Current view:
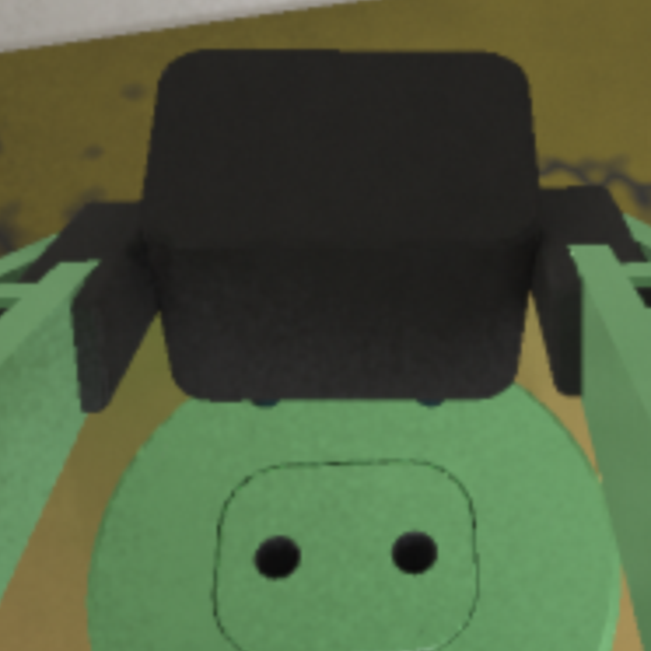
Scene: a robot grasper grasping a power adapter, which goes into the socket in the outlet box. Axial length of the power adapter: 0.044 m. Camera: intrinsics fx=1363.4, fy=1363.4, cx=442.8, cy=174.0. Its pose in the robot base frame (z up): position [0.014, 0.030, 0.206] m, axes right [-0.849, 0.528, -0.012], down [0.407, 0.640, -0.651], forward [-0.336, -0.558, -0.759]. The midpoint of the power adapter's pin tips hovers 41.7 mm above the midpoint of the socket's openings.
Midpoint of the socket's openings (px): (346, 555)
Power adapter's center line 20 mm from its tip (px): (346, 292)
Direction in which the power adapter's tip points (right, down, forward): [-0.04, 0.65, 0.76]
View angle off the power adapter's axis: 32°
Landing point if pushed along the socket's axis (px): (368, 552)
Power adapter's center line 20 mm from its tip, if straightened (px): (336, 292)
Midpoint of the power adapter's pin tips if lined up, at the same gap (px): (322, 396)

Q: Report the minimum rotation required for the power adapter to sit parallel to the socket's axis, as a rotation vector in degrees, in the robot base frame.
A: [2, 3, 0]

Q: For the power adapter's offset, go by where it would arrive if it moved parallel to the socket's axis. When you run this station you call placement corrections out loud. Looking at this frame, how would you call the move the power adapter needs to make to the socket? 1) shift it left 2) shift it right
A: 1

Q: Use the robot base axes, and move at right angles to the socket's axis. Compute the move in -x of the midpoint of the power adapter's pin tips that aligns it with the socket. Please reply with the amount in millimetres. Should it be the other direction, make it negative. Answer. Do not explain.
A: -3

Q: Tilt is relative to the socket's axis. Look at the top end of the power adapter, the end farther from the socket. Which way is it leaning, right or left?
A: Right

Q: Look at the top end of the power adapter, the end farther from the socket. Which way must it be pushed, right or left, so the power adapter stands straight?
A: Left
